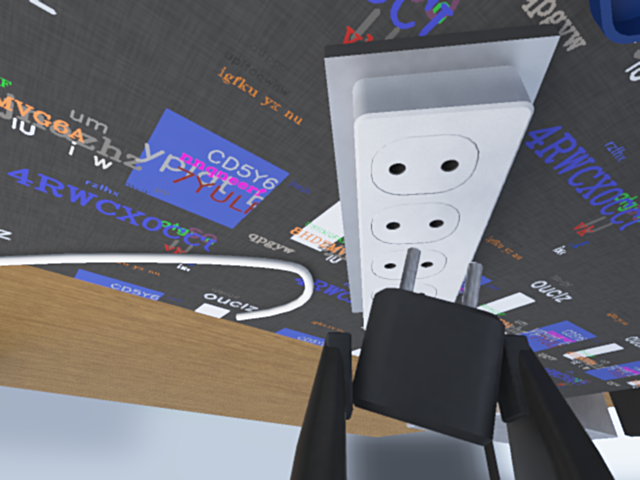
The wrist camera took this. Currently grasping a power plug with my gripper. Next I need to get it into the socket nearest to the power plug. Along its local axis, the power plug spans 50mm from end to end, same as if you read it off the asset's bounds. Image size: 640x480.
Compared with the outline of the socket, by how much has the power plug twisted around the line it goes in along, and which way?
Clockwise, 6°.
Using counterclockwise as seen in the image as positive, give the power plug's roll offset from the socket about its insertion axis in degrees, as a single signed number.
-6
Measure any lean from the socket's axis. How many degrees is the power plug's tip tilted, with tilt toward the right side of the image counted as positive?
18°
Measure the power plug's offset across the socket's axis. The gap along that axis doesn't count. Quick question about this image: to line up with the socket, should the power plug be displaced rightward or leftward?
It should be displaced leftward.
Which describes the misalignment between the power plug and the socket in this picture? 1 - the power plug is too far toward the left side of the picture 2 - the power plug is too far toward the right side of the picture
2
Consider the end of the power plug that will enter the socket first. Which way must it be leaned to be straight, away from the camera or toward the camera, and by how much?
Away from the camera, 6°
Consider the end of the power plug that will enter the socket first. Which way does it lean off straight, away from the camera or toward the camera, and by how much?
Toward the camera, 6°
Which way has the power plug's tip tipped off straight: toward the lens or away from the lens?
Toward the lens, by 6°.
